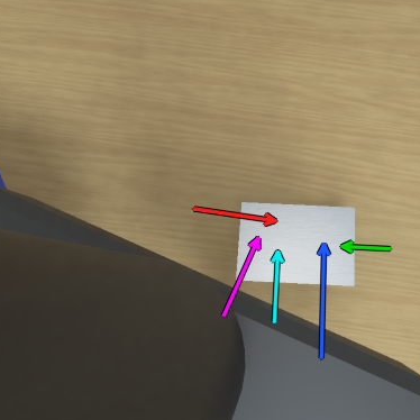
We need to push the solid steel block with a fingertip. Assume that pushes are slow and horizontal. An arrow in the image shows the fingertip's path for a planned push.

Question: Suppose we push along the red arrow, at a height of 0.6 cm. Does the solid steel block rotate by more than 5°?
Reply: Yes

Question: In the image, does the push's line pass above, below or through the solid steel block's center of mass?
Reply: Above it

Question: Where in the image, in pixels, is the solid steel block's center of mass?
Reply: (295, 245)

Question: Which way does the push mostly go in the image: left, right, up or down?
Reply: right
